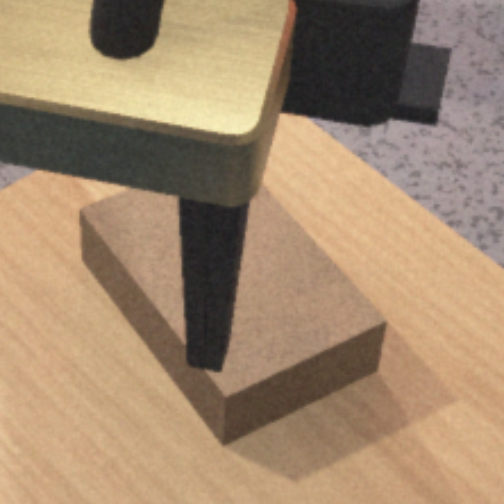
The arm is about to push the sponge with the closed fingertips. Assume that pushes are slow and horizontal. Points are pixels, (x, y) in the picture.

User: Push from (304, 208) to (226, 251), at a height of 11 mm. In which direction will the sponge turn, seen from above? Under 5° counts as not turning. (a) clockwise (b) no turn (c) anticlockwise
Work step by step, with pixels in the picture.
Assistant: In the picture, it goes mostly left.
The center of mass is at (225, 288). Projected to the push's height, it's at (225, 294).
The push's line passes above the center of mass.
Pushing left, above the center of mass, turns it counterclockwise.
Answer: c
